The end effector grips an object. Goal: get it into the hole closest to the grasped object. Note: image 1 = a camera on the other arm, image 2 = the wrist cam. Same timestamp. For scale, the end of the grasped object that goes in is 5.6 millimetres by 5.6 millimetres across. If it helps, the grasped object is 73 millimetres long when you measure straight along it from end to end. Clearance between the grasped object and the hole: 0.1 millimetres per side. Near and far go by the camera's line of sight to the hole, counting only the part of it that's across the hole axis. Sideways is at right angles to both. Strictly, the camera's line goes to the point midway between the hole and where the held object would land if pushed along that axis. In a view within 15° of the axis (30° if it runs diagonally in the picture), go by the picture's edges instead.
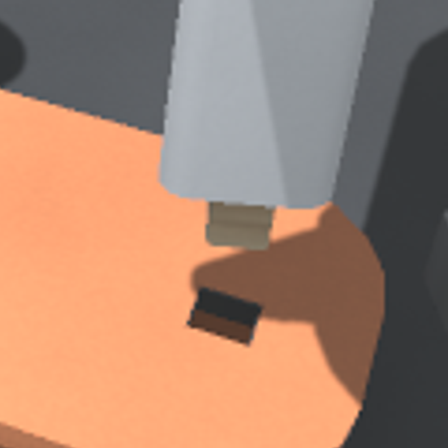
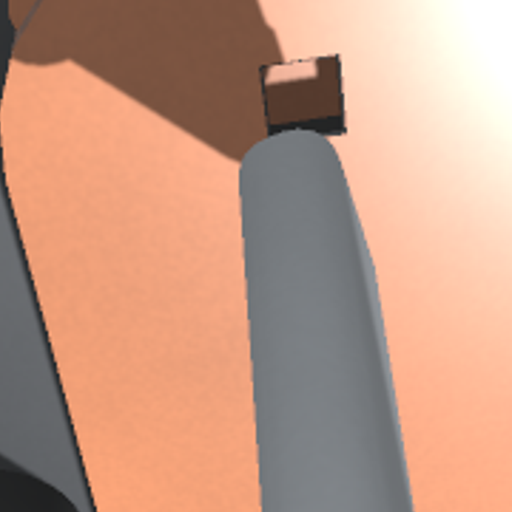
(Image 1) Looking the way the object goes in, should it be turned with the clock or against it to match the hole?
With it
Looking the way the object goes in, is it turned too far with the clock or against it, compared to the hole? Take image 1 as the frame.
Against it
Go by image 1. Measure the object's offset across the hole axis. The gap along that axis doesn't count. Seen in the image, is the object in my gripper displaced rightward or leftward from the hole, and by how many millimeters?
Leftward, 1.4 mm
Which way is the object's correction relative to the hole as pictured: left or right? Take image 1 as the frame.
Right
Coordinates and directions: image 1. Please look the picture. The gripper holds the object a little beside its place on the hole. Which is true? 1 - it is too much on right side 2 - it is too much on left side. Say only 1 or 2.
2
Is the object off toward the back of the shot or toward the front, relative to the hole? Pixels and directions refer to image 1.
Toward the back
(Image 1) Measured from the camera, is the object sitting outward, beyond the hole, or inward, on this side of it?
Outward
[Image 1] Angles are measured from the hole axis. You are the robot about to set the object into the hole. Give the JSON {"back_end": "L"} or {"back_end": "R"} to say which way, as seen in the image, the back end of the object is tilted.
{"back_end": "L"}
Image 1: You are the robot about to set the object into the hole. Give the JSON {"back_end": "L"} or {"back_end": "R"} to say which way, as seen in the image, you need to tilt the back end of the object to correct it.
{"back_end": "R"}
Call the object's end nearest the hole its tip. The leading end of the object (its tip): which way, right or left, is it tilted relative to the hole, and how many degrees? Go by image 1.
Right, 6°
